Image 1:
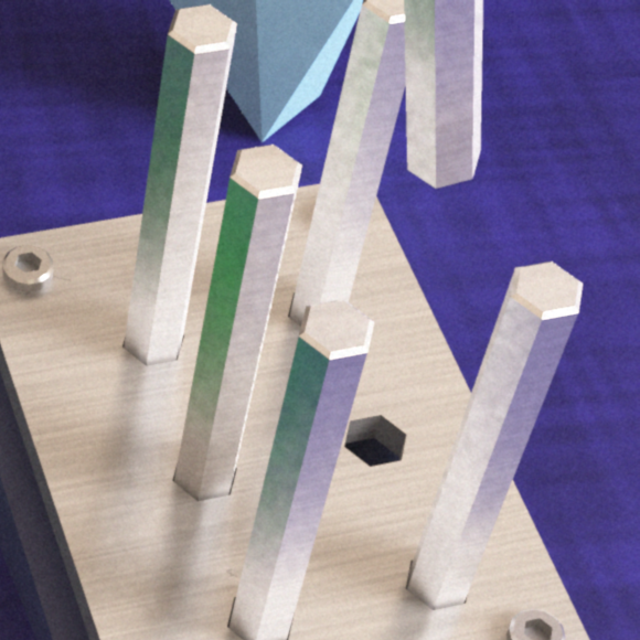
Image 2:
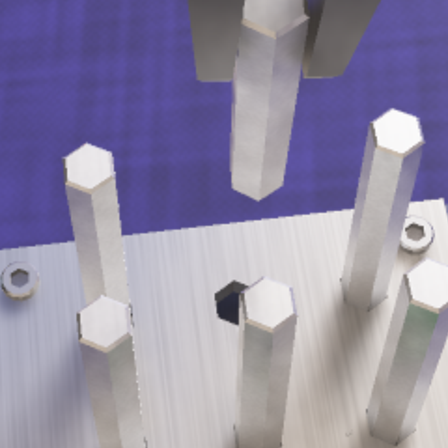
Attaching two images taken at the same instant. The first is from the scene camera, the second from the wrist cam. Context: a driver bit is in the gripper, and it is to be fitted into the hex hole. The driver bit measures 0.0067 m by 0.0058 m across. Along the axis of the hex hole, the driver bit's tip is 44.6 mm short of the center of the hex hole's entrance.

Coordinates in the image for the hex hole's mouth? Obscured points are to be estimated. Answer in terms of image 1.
[375, 440]
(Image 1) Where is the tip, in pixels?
[443, 163]
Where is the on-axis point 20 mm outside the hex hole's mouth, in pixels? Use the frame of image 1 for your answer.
[411, 321]
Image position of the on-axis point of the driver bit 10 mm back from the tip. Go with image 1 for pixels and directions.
[443, 85]
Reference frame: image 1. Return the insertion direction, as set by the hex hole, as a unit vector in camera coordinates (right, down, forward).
[-0.07, 0.59, 0.80]
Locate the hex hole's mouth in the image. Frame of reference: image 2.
[237, 303]
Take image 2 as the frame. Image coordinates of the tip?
[256, 173]
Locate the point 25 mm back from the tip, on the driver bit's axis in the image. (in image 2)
[262, 108]
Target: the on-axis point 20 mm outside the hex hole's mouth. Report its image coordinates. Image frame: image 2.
[239, 244]
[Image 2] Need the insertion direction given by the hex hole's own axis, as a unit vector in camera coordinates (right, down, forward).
[0.04, 0.56, 0.83]
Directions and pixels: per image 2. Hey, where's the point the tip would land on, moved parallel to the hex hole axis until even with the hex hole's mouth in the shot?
[248, 318]
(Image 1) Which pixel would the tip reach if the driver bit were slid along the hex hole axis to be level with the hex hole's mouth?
[358, 453]
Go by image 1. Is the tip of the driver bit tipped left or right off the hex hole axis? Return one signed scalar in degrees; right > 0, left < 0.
11
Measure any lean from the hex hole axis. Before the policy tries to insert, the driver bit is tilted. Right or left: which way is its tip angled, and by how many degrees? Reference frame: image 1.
Right, 11 degrees
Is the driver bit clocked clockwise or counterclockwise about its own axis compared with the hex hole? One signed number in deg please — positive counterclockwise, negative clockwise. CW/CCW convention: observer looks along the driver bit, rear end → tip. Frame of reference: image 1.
-4
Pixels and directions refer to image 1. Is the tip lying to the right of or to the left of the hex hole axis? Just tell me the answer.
Left
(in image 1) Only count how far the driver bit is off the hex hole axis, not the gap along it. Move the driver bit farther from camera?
Yes
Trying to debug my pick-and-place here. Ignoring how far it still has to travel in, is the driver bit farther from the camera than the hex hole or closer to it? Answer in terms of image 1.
Closer
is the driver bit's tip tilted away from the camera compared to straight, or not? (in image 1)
yes
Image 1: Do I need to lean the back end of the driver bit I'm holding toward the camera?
No.
